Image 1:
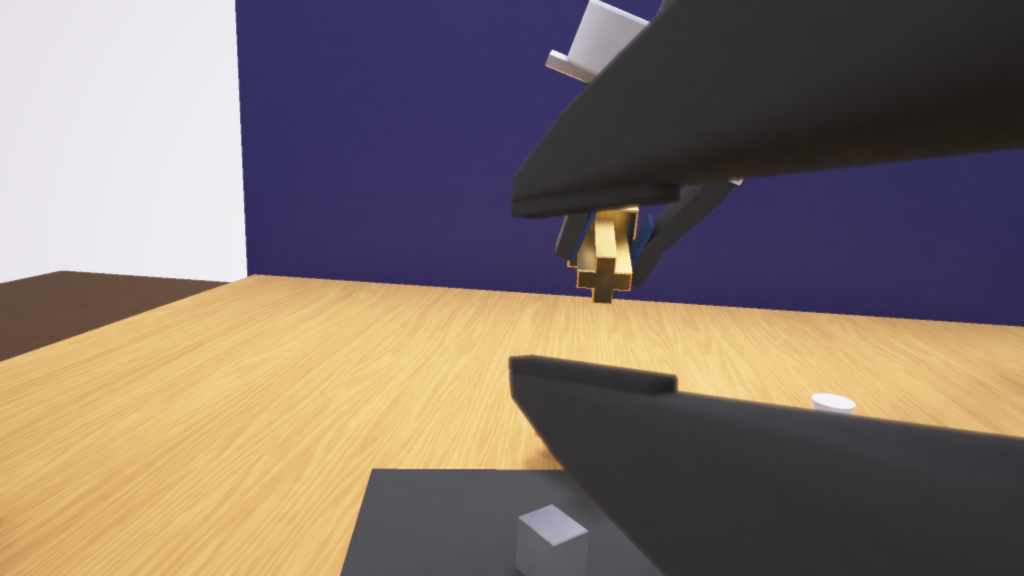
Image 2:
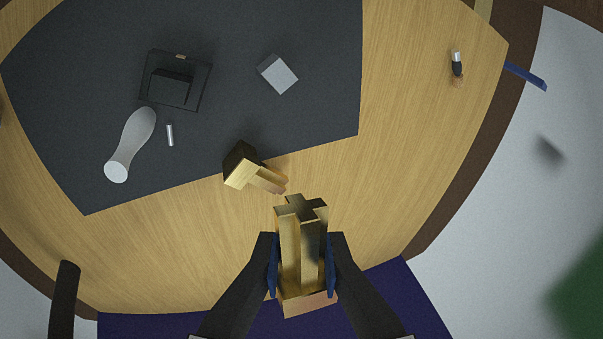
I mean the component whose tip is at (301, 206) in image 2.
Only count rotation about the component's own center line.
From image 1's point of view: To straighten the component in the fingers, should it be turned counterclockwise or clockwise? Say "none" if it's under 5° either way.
Clockwise

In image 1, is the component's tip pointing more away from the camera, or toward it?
Toward
